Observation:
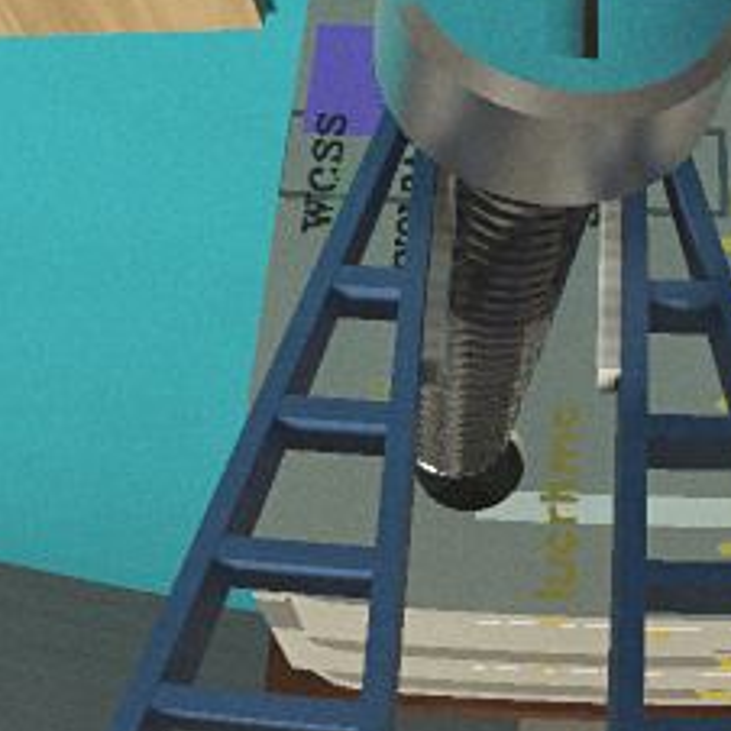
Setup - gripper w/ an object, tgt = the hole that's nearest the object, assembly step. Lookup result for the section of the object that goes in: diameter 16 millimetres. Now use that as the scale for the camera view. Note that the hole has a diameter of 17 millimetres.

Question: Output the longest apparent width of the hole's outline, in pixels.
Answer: 111 px
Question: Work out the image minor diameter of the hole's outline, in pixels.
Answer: 102 px
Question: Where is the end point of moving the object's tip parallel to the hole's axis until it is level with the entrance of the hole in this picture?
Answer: [456, 492]
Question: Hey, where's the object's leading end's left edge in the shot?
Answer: [399, 424]
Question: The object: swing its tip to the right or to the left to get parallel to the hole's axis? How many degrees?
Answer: right, 7°
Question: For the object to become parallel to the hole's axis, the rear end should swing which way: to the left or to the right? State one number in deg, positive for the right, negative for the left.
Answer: -7
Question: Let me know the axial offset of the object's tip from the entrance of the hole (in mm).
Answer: 28.1 mm
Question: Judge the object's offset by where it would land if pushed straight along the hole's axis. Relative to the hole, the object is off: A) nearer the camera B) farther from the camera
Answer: A
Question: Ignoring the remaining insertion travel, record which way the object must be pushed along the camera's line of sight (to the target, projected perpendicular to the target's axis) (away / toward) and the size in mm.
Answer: Away, 5.3 mm
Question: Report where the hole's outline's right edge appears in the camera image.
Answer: [525, 457]
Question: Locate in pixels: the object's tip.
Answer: [453, 424]
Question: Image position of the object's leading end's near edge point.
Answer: [454, 474]
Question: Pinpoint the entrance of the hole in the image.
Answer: [469, 459]
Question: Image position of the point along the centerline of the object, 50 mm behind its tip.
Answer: [499, 247]
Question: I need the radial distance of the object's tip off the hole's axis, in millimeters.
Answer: 5.7 mm
